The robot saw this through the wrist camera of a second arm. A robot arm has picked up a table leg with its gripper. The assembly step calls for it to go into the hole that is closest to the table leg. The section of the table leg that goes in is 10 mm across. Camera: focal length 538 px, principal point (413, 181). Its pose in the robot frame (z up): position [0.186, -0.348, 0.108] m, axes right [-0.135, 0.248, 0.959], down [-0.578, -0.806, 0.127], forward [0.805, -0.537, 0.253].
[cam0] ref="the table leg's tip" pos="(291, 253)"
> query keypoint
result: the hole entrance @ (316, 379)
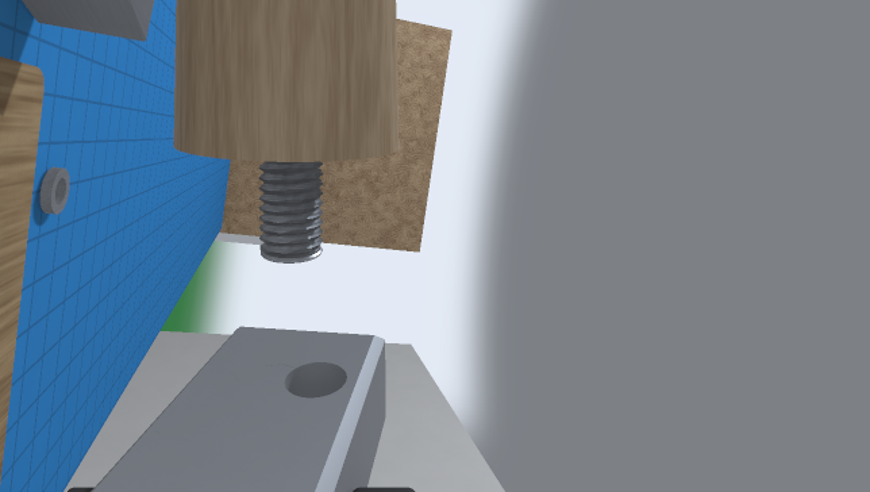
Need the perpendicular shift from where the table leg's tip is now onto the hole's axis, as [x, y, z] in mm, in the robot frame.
[1.9, -0.2, 3.1]
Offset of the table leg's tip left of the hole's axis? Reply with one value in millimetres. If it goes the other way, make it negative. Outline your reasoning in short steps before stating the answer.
Leading end at (291, 253), hole at (316, 379)
Gap along the axis ≈ 24.1 mm
Pushed straight in, it lands at (298, 387)
Its miss has a component of 18.4 px left
Scale that way ≈ 5.93 px/mm
Offset = 18.4 / 5.93 = 3.1 mm
So: 3.1
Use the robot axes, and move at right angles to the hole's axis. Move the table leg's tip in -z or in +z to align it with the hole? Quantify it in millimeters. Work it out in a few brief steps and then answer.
Move right ≈ 3.1 mm, along [0.06, 0.17, 0.98]
Move away from the camera ≈ 1.9 mm, along [0.92, -0.39, 0.01]
z: 3.1 × 0.98 + 1.9 × 0.01 = 3.1 mm
So: +z, 3.1 mm
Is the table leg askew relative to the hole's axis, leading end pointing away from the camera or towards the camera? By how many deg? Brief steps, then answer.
If it were straight, the table leg would be seen about 70° from end-on
It's seen about 71° from end-on
Its rear end leans 71 - 70 = 1° away from the camera, so its leading end points towards the camera
So: Towards, 1 degree
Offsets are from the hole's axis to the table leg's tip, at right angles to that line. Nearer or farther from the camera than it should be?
nearer
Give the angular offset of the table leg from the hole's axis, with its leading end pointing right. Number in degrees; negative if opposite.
-2
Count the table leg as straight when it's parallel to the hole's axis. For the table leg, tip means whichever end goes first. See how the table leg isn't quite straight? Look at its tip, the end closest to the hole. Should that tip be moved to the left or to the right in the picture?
Right
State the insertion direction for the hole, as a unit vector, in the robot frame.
[-0.38, -0.91, 0.18]
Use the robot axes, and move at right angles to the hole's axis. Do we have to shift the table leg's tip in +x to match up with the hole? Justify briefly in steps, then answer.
Move right ≈ 3.1 mm, along [0.06, 0.17, 0.98]
Move away from the camera ≈ 1.9 mm, along [0.92, -0.39, 0.01]
x: 3.1 × 0.06 + 1.9 × 0.92 = 1.9 mm
So: Yes
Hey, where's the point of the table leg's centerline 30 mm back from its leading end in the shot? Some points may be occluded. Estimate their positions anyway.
(291, 62)
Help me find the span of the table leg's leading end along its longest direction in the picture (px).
61 px
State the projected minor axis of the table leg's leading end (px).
19 px
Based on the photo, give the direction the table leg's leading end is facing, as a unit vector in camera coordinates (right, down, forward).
[-0.04, 0.98, 0.19]
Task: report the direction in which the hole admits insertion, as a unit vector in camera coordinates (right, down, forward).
[0.00, 0.97, 0.22]
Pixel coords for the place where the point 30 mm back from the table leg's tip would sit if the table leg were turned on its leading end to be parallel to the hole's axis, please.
(282, 62)
